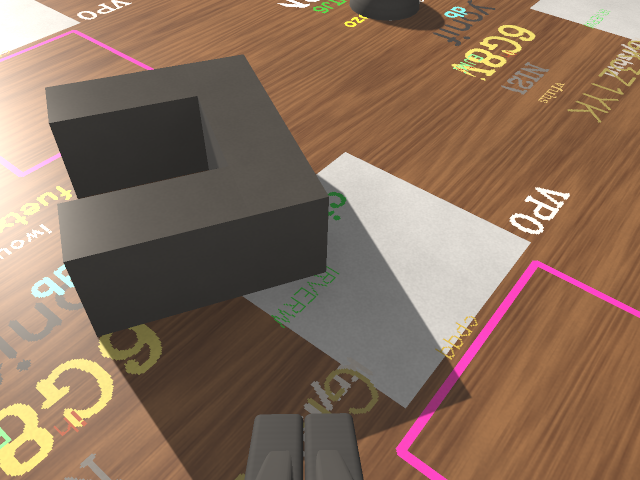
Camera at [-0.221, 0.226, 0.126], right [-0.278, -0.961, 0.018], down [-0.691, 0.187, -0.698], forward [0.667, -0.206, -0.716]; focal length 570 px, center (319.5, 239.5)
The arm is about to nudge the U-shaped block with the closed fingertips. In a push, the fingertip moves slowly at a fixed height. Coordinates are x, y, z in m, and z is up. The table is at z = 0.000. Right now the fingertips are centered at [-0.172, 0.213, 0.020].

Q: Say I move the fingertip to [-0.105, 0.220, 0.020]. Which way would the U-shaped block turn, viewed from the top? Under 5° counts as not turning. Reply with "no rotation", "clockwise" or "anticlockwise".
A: no rotation

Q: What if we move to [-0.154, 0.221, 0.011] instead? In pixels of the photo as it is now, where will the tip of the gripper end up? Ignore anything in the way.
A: [248, 387]
